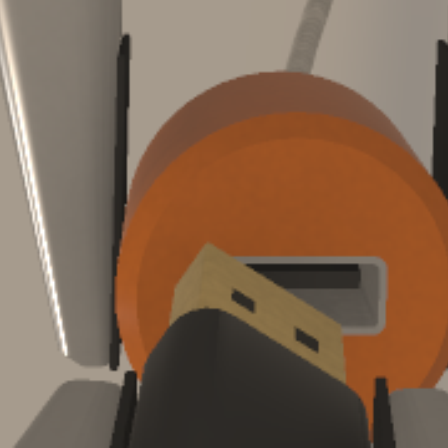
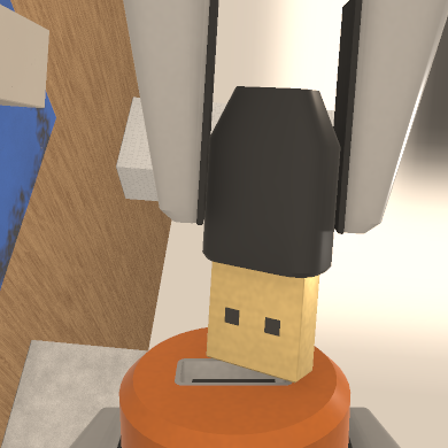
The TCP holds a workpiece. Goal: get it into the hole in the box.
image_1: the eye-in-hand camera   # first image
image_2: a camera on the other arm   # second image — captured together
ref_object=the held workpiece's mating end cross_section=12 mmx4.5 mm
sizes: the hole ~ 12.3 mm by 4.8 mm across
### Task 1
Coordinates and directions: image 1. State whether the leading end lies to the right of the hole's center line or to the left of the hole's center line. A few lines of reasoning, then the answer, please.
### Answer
Leading end at (258, 306), hole at (297, 295)
Gap along the axis ≈ 0.6 mm
Pushed straight in, it lands at (258, 303)
Its miss has a component of 39.7 px left
Scale that way ≈ 13.55 px/mm
Offset = 39.7 / 13.55 = 2.9 mm
=> left
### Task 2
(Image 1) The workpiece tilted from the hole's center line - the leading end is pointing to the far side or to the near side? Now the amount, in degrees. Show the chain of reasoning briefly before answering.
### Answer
Leading end at (258, 306)
10 mm back along its center line: (256, 378)
If it were straight, that would be at (266, 357)
The difference has a component of 19.1 px to the far side
At about 14.86 px/mm, that's 19.1 / 14.86 = 1.3 mm
Its rear end leans asin(1.3 / 10) = 7° that way, so its leading end points to the near side
=> 7 degrees to the near side
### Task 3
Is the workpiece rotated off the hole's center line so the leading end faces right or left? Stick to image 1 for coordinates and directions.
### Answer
right
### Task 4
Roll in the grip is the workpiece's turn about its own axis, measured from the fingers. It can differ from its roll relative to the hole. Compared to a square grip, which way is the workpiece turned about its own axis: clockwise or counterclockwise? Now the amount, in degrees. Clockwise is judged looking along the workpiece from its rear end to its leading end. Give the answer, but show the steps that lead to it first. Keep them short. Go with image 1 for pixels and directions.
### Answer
Across its leading end, its midline runs from (190, 264) to (326, 348)
Square in the fingers, that would run from (176, 304) to (340, 308)
So it's rolled about 32° clockwise
=> 32 degrees clockwise
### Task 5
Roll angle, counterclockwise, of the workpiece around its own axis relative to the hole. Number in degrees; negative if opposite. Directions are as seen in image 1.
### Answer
-32
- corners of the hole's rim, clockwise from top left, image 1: (215, 263), (379, 264), (378, 327), (213, 327)
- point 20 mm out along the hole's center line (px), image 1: (323, 406)
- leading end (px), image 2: (258, 364)
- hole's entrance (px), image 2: (233, 371)
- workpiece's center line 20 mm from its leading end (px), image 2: (270, 194)
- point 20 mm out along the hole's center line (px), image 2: (233, 206)
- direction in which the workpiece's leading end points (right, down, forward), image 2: [-0.06, 0.99, 0.09]
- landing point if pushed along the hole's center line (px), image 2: (258, 369)
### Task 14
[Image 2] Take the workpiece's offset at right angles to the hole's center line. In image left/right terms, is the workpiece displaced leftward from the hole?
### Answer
No
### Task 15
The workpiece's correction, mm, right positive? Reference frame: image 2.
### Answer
-2.9 mm
